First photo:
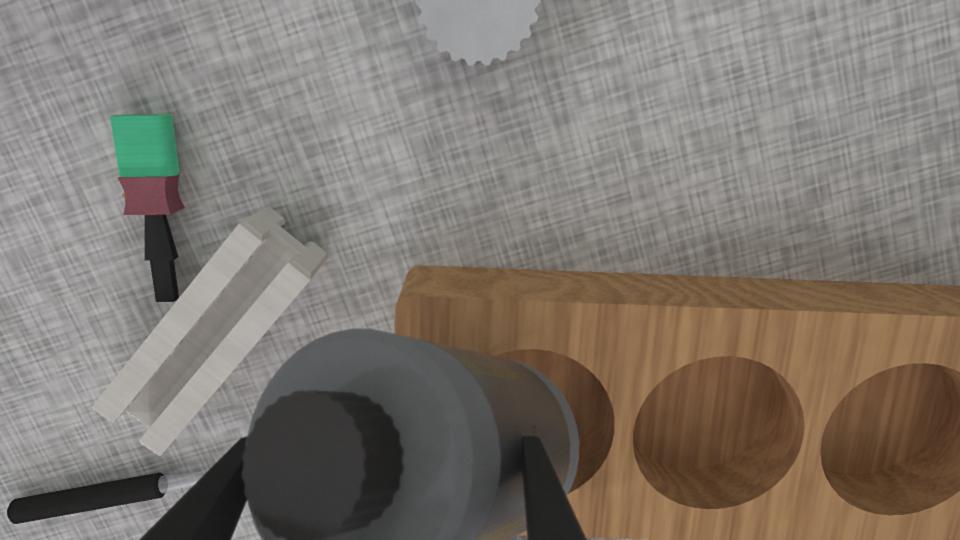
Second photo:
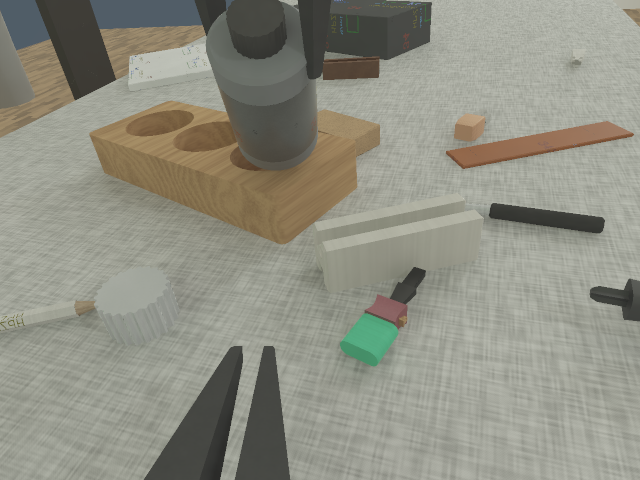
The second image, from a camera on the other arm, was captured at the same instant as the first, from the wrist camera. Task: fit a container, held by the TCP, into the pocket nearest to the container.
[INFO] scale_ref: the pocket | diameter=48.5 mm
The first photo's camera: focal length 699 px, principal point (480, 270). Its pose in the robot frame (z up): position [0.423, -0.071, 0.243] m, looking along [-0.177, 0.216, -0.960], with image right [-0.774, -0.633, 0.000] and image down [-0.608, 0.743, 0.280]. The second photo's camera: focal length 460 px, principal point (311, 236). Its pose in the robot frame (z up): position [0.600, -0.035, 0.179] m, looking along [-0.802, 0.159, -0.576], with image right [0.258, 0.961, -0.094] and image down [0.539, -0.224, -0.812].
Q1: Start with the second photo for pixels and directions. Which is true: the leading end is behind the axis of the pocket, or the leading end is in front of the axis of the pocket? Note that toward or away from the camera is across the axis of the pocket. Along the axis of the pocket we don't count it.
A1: In front

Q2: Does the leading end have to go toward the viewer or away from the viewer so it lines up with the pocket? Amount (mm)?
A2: 7.7 mm away

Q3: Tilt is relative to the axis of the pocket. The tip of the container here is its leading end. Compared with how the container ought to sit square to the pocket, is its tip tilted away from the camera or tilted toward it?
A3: Away from the camera

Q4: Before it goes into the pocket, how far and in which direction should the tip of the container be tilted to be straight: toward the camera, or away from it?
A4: 34.9° toward the camera
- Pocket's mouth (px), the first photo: (528, 428)
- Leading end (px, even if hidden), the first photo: (497, 444)
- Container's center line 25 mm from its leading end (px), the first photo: (460, 448)
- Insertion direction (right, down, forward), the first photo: [0.00, -0.28, 0.96]
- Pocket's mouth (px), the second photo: (270, 151)
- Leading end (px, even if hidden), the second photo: (277, 136)
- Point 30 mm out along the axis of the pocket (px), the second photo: (262, 101)
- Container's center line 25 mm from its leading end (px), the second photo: (272, 109)
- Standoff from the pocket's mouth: 11.9 mm
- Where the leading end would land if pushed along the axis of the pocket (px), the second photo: (280, 155)
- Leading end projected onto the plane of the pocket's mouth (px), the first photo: (496, 422)

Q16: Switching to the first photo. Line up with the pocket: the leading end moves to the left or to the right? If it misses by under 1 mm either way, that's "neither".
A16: Right

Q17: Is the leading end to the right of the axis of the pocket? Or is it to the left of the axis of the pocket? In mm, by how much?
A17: 8.9 mm left
